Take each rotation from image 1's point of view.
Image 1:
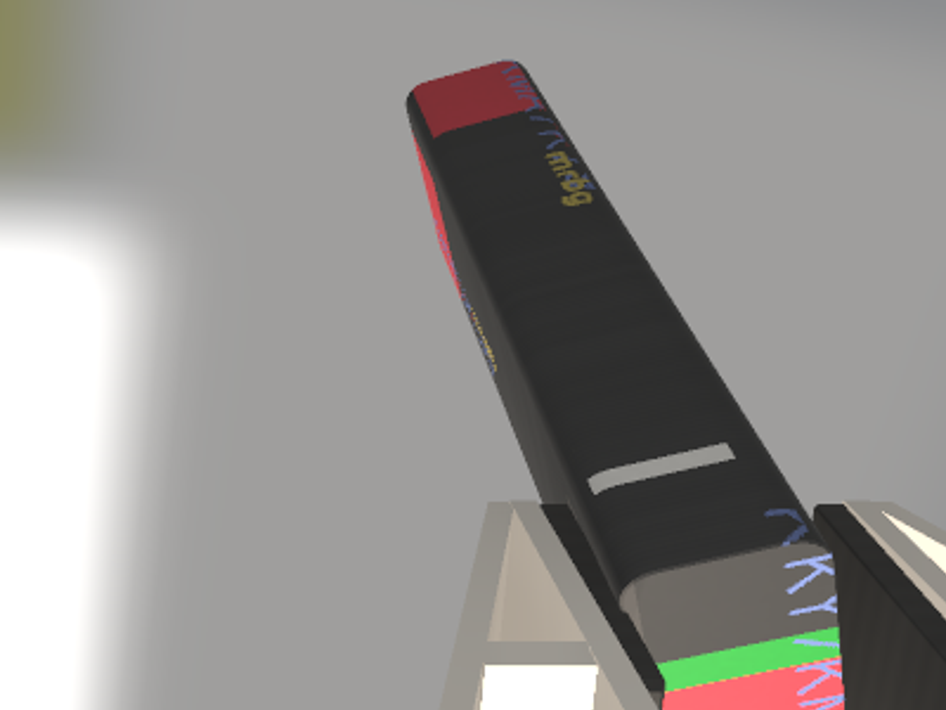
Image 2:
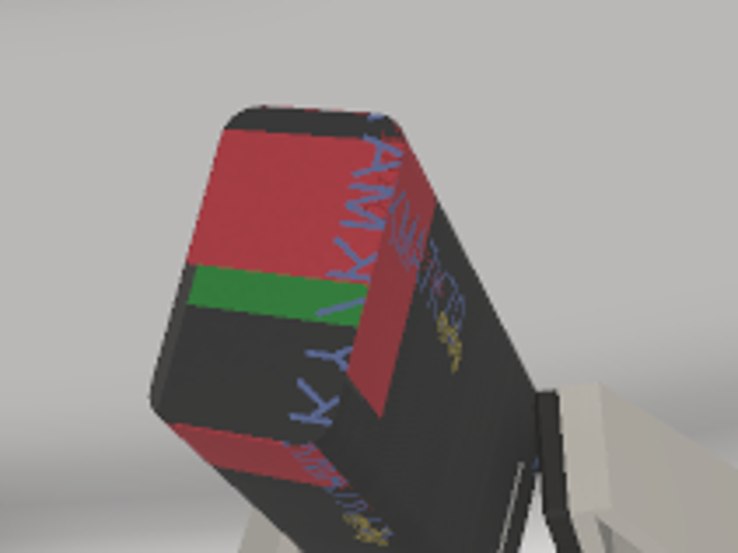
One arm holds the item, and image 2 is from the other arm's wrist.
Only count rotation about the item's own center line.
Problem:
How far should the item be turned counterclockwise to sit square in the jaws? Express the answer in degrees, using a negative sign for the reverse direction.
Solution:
-18
